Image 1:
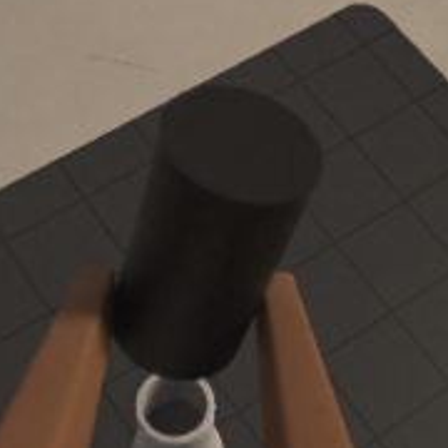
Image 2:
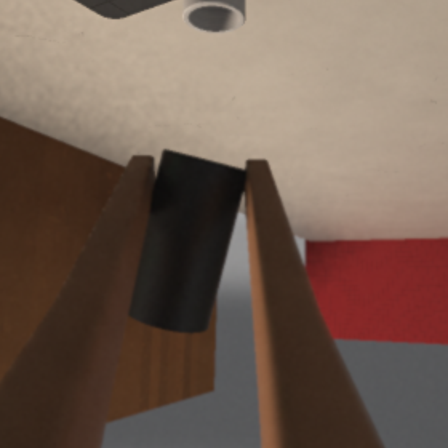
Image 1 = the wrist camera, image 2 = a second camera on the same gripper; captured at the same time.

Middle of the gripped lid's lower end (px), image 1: (175,326)
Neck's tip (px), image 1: (174,404)
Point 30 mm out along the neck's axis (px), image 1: (170,322)
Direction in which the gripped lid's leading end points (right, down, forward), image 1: [-0.26, 0.59, 0.77]
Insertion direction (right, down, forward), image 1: [-0.05, 0.40, 0.92]
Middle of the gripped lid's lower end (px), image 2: (206,159)
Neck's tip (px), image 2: (213,19)
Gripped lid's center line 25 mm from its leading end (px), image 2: (171,295)
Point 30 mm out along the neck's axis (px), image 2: (208,178)
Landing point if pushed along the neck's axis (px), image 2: (211,22)
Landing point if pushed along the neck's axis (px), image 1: (178,397)
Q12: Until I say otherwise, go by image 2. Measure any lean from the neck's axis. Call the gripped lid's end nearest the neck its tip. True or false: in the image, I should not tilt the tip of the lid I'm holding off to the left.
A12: False
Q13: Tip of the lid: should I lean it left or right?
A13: Left.
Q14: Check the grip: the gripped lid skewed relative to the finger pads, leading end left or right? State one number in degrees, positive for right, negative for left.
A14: 12.5
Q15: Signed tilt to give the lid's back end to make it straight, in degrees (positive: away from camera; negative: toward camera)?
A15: -14.3°
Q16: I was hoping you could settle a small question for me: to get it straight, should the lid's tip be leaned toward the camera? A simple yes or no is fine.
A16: No
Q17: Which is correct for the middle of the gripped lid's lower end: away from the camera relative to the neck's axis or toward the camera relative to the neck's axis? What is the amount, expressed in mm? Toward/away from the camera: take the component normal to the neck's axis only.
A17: Away, 1 mm
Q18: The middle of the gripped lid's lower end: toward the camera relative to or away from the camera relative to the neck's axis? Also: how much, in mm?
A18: Away, 1 mm
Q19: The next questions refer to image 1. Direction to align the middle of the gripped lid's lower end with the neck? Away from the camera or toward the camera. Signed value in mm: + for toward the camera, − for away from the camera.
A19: 1
